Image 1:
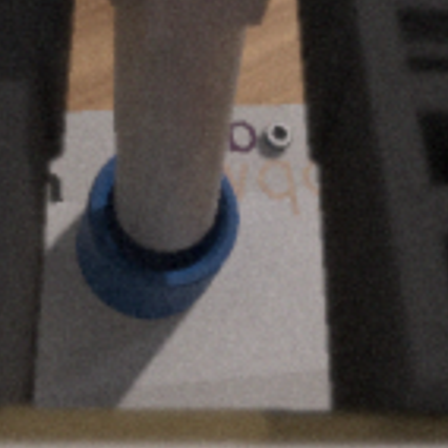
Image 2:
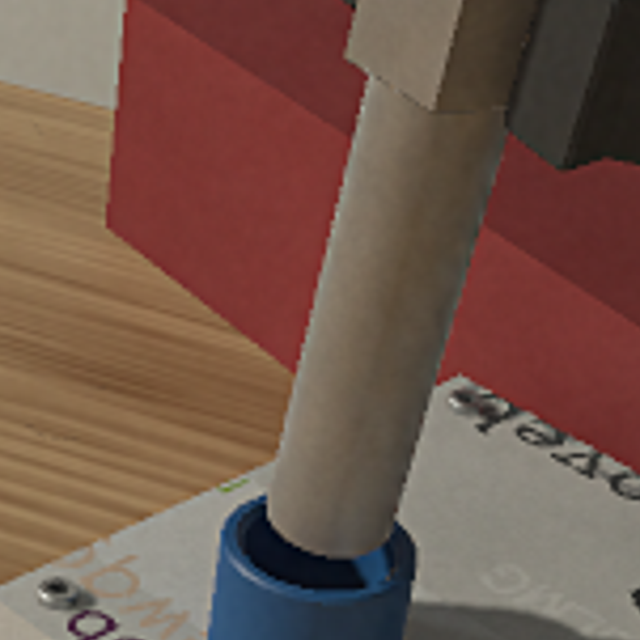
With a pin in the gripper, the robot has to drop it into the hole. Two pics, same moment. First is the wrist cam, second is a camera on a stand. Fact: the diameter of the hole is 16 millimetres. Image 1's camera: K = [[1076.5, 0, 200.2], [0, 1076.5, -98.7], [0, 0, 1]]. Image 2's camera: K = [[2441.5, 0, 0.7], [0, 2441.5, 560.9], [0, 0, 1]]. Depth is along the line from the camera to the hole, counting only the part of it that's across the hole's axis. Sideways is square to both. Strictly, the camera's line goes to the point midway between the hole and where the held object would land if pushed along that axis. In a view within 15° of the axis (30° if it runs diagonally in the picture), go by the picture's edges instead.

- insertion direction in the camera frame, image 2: [-0.06, 0.82, 0.58]

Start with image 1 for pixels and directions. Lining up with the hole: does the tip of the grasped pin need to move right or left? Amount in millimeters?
right, 0.1 mm
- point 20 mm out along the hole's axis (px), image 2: (345, 378)

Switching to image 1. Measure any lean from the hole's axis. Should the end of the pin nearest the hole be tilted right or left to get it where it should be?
left

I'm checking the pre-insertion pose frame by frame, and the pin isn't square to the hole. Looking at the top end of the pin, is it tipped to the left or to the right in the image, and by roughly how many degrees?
To the left, about 8°
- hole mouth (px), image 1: (164, 210)
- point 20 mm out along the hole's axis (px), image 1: (194, 149)
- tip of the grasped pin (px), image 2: (326, 525)
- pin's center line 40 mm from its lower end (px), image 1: (178, 48)
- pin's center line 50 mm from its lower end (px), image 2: (434, 119)
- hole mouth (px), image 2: (319, 542)

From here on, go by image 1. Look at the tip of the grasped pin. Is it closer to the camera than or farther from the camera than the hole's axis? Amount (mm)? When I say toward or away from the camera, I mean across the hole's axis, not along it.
closer, 0.4 mm
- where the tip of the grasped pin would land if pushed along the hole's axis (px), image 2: (323, 542)
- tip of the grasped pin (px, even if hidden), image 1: (165, 206)
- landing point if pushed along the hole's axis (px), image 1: (162, 212)
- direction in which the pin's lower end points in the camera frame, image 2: [-0.10, 0.72, 0.68]
